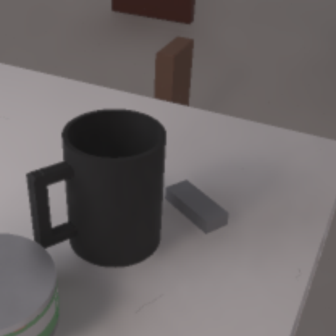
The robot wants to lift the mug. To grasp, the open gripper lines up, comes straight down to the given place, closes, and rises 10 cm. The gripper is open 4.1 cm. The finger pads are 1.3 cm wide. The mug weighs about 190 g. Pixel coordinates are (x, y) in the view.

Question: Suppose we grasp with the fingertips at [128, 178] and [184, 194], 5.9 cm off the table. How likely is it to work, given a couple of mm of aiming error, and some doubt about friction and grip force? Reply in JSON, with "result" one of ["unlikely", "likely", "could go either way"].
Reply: {"result": "likely"}
